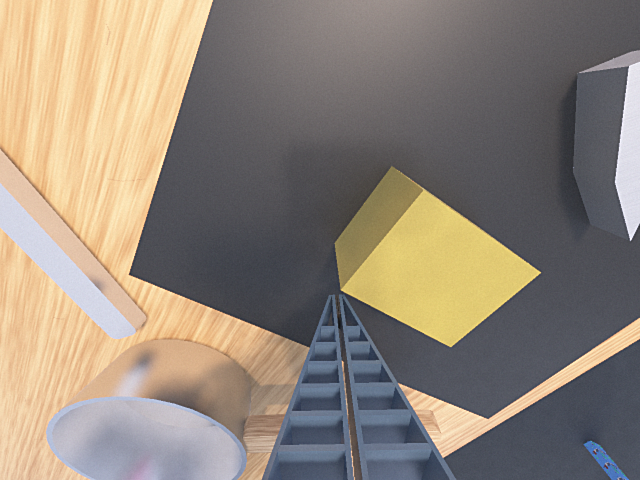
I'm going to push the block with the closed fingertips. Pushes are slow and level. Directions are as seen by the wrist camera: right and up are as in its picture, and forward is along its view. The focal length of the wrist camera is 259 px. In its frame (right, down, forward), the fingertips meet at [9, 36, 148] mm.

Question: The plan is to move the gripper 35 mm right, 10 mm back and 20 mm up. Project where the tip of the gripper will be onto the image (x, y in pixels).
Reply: [402, 269]

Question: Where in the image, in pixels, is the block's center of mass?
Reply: [420, 255]

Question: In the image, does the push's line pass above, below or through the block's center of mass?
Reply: Through it

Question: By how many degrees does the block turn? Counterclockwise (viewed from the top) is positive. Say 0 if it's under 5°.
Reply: 0
